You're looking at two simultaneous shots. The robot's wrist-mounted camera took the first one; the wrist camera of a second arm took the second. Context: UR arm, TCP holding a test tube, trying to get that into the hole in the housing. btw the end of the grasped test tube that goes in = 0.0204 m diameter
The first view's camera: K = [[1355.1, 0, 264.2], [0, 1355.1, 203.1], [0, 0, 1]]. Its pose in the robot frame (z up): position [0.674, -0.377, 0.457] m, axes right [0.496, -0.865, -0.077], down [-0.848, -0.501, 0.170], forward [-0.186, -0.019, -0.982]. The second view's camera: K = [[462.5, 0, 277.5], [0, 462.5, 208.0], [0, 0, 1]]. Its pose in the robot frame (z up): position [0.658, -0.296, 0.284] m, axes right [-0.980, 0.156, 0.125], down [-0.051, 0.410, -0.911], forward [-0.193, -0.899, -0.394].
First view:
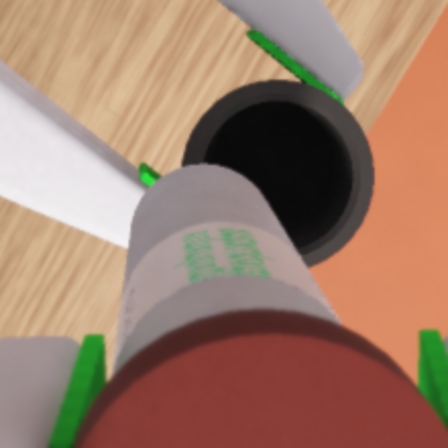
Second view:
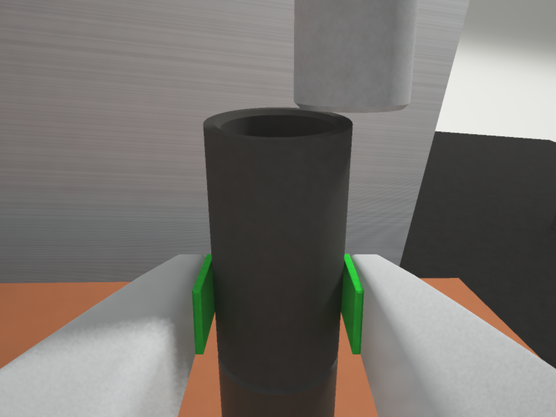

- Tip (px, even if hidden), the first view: x=202, y=235
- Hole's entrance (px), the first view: x=277, y=176
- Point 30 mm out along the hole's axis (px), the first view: x=281, y=191
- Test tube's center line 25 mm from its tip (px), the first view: x=209, y=266
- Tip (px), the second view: x=350, y=107
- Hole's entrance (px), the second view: x=277, y=121
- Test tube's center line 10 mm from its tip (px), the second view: x=353, y=48
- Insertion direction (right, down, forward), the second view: [0.00, 0.92, 0.39]
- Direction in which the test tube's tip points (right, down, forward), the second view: [0.00, 0.95, 0.30]
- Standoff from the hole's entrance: 3.2 mm
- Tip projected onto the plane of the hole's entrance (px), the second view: x=349, y=125
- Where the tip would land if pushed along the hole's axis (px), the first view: x=203, y=233
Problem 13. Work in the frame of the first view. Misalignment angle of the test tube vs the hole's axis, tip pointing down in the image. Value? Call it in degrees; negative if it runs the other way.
-3
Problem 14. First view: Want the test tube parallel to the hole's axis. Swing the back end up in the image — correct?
Yes
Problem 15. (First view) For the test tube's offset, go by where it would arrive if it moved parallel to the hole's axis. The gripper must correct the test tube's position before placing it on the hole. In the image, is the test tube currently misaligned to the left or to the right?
To the left
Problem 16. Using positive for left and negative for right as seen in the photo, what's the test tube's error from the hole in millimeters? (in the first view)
+10.7 mm
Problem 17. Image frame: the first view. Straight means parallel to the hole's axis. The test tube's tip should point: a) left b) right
b
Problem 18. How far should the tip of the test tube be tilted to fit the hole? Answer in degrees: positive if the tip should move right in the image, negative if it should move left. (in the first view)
+4°
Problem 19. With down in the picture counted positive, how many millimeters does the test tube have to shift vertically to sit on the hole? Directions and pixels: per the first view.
-8.1 mm
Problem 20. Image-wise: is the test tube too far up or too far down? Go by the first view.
Too far down
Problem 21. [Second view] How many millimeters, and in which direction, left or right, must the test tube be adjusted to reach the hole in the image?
13.2 mm, left
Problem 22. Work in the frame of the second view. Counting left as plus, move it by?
13.2 mm
